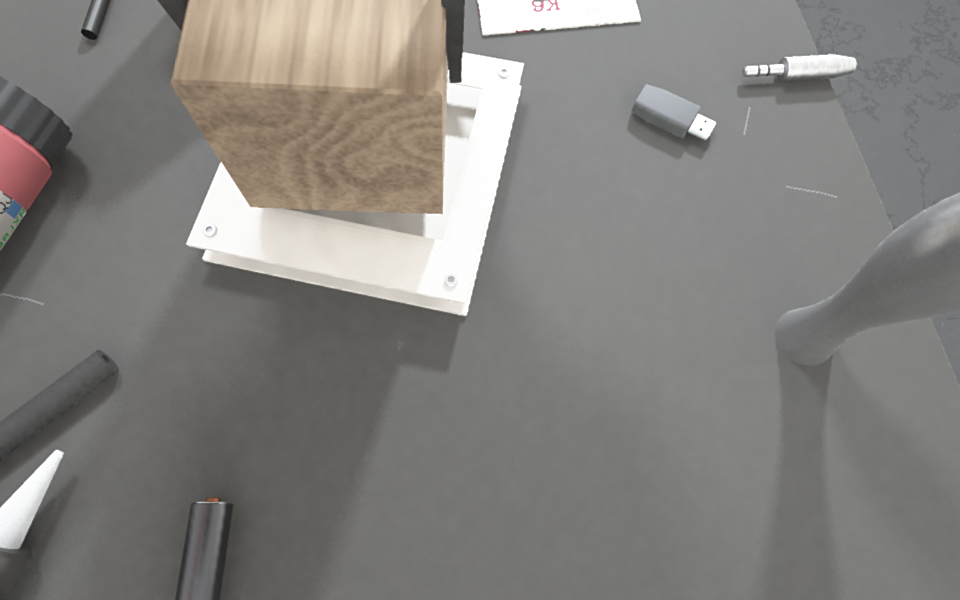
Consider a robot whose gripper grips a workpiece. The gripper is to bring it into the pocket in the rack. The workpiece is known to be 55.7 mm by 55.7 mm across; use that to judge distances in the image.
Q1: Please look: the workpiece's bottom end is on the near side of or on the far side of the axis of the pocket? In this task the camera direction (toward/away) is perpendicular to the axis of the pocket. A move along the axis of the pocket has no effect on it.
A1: far side
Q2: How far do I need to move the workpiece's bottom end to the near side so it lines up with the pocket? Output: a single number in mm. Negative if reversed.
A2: 2.5
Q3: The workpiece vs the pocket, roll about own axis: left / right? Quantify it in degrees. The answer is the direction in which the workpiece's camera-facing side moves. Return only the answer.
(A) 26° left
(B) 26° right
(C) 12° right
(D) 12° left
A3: C
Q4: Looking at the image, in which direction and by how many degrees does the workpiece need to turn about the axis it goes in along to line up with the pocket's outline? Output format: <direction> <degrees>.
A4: clockwise 12
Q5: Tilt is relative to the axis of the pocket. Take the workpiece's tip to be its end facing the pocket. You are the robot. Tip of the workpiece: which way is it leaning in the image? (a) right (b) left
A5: b
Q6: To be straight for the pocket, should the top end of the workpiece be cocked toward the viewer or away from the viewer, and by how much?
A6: Away from the viewer, 2°
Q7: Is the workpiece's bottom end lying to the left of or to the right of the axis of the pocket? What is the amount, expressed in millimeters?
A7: 5.2 mm left
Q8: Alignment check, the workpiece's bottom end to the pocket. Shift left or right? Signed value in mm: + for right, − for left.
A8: 5.2
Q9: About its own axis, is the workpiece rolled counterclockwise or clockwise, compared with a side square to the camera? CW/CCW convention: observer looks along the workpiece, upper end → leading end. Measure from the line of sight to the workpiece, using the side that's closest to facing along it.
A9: clockwise
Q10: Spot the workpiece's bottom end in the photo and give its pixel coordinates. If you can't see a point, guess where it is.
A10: (355, 130)
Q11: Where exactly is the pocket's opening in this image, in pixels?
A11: (375, 142)
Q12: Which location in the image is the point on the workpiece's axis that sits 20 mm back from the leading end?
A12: (345, 88)
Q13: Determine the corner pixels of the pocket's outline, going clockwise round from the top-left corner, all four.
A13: (317, 55), (482, 86), (442, 239), (260, 202)
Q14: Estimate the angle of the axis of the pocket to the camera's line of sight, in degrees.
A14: 36
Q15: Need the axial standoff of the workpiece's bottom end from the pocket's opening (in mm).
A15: 4.8
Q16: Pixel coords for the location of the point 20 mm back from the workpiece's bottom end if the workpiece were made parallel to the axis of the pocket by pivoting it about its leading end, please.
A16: (341, 87)
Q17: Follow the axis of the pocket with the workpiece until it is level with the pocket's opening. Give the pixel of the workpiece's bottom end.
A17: (358, 139)
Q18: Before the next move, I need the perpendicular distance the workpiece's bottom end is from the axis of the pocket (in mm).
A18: 5.7
